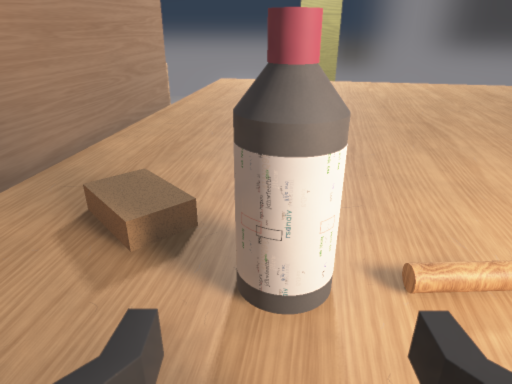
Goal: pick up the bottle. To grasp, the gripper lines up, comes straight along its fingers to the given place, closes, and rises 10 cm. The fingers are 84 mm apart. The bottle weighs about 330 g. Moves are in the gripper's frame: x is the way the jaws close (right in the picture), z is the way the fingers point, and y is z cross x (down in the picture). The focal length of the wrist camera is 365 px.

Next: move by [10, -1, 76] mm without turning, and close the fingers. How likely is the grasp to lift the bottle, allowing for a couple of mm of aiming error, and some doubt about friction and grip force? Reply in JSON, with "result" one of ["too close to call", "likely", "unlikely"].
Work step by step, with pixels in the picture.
Open fingertips: [216, 219] and [376, 220]
Their height above the table: 71 mm
Way in: clear.
Between the pads: nothing. They close 7 mm short of it.
Answer: {"result": "unlikely"}
